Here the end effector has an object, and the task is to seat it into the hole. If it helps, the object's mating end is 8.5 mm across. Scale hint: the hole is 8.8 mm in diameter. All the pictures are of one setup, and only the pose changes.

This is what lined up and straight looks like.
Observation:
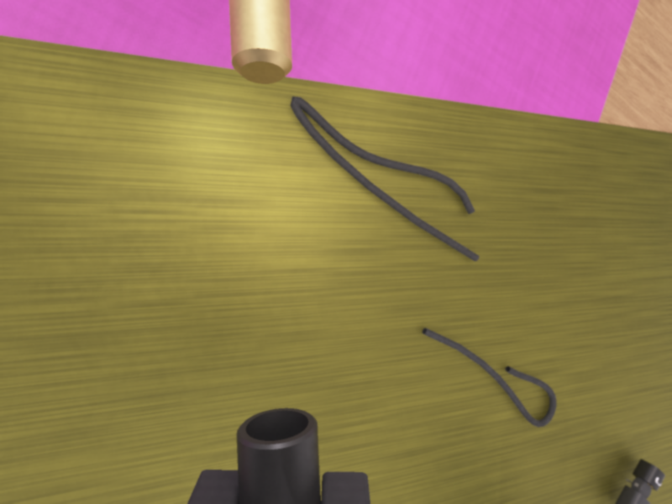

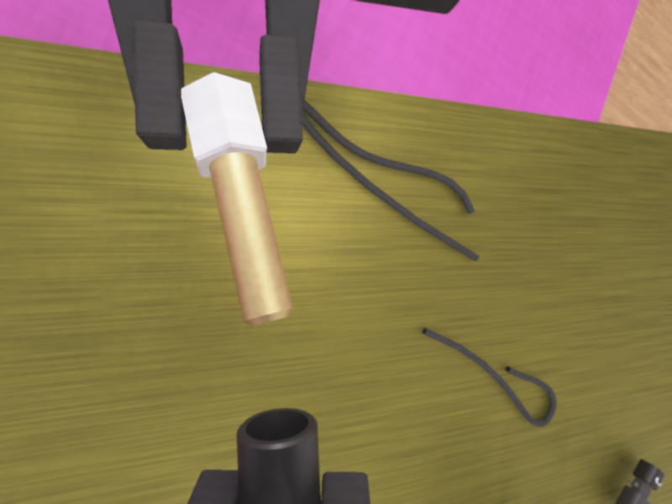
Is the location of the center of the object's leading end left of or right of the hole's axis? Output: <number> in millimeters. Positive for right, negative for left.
-0.5
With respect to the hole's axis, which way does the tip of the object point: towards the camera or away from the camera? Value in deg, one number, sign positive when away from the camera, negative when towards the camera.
-12
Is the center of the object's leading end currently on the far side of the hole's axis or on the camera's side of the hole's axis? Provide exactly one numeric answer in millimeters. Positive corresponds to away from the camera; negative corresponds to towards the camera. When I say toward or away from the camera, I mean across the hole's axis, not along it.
9.3

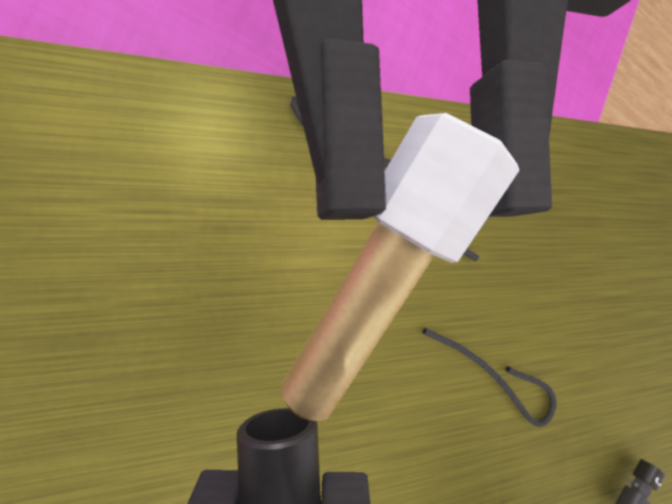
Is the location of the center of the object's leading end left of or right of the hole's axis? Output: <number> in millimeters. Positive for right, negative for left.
3.8
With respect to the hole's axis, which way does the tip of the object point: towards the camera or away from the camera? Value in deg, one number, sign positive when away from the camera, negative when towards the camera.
19
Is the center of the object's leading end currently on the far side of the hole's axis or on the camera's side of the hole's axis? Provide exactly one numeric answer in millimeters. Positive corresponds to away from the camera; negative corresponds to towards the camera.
1.7

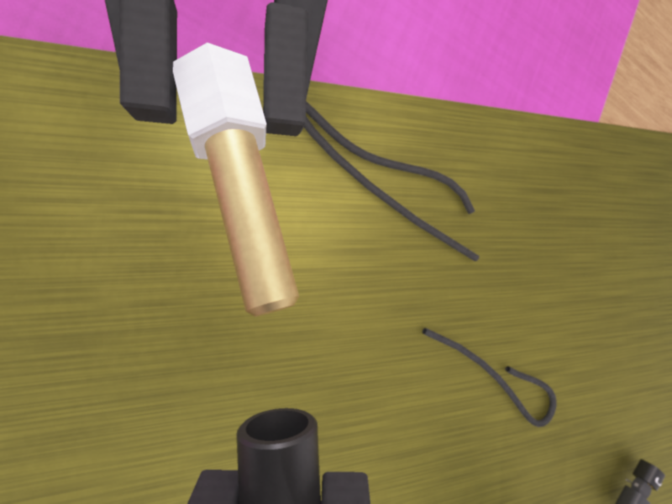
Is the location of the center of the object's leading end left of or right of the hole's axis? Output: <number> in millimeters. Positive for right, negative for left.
0.3
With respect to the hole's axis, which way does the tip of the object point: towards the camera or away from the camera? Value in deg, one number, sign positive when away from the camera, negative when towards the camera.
-12
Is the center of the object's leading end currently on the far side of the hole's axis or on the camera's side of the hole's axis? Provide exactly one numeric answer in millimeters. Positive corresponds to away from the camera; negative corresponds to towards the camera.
4.6

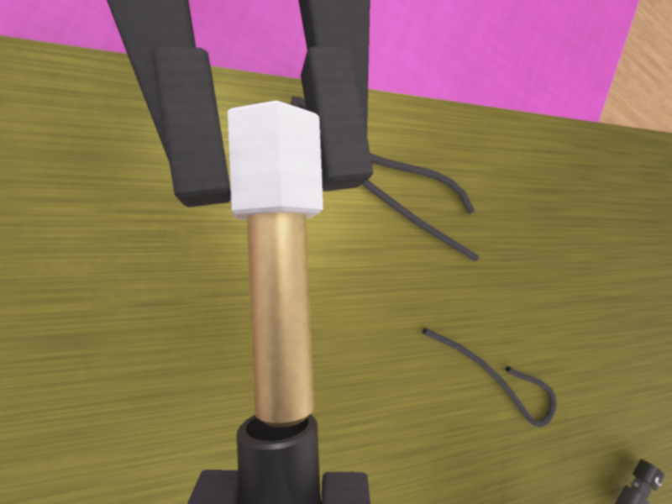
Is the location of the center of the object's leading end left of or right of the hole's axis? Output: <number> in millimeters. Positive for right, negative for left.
1.1
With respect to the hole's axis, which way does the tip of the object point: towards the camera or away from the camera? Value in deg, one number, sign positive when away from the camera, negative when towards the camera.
0
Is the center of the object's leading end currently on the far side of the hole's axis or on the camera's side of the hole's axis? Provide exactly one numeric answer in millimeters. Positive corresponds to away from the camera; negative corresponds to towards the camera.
0.7

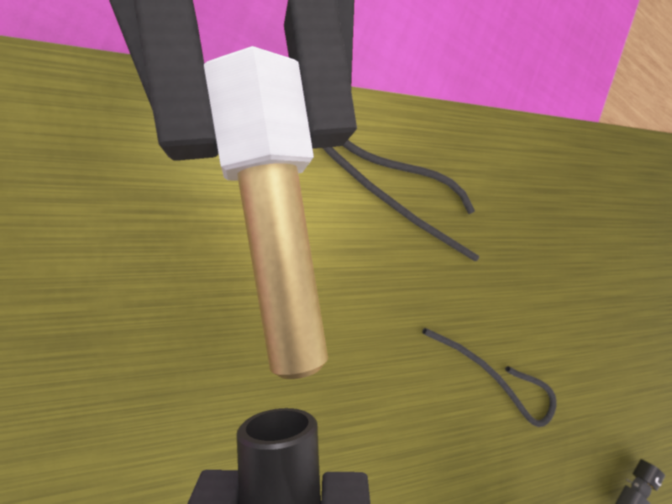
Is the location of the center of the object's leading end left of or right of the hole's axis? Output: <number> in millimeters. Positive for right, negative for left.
3.6
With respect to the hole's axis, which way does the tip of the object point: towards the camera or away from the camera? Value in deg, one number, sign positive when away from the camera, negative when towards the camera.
1
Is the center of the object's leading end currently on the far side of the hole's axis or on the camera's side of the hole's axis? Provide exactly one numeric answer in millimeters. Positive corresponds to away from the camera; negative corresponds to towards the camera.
0.5

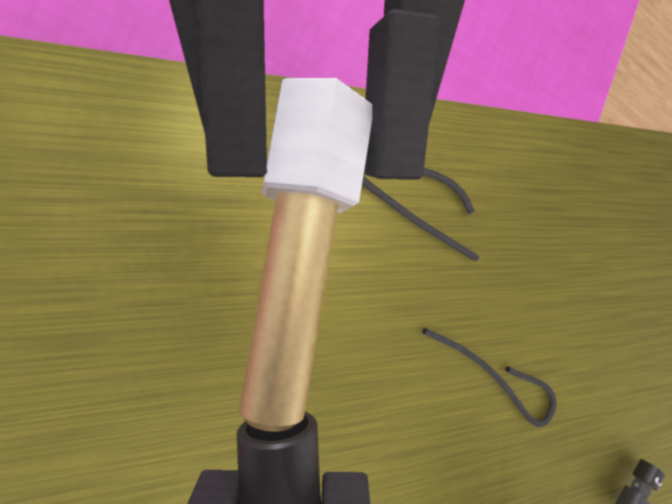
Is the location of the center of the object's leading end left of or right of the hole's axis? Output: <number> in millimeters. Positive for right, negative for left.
-1.0
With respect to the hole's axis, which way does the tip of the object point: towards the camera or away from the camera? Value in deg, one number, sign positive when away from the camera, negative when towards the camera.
-2
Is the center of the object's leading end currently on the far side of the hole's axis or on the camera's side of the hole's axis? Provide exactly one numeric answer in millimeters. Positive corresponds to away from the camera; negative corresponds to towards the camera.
-4.5

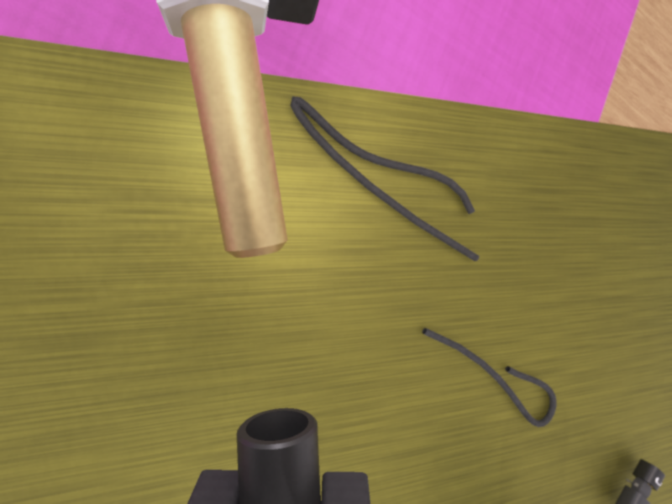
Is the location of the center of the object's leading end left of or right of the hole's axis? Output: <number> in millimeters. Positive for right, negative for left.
-1.7
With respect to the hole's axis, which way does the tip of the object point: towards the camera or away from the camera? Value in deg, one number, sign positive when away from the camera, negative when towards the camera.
8
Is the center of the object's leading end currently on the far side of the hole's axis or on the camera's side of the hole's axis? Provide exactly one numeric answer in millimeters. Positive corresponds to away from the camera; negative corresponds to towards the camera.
-1.8
